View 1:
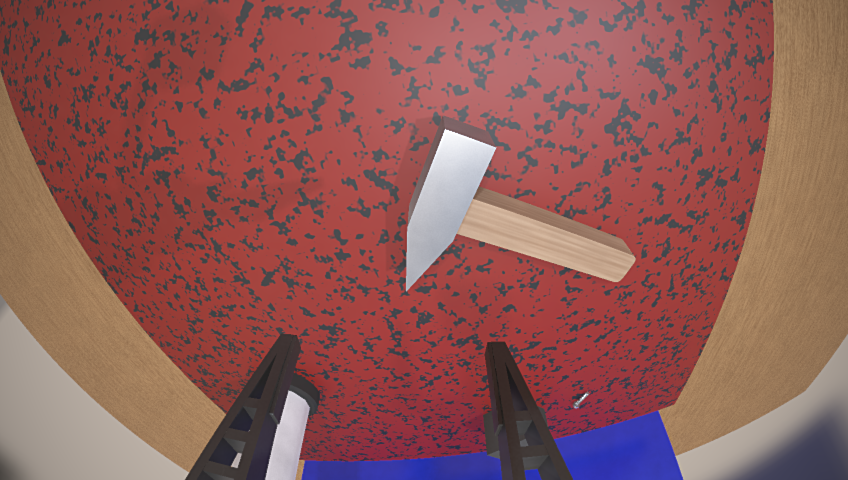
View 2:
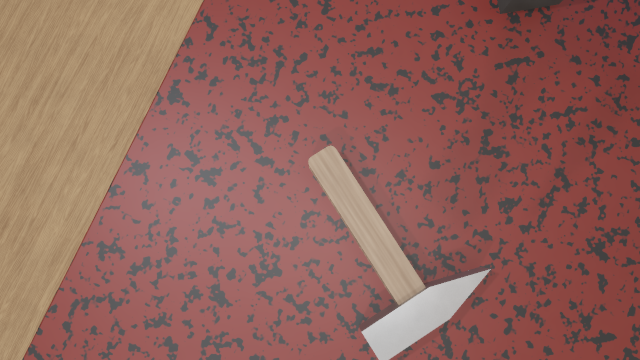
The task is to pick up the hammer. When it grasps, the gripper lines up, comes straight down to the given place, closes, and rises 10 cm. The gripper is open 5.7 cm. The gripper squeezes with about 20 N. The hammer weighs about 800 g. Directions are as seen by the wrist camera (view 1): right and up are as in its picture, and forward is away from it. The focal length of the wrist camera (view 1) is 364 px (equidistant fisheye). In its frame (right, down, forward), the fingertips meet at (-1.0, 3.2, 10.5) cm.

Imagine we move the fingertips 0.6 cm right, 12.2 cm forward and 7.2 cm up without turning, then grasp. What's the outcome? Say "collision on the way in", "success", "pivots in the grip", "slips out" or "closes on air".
collision on the way in

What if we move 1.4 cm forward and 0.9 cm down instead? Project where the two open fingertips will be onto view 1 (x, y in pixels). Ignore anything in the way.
(313, 356) and (478, 361)

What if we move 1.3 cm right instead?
(339, 343) and (527, 346)

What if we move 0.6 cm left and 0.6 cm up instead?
(280, 321) and (466, 329)

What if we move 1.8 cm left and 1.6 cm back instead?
(222, 350) and (424, 367)
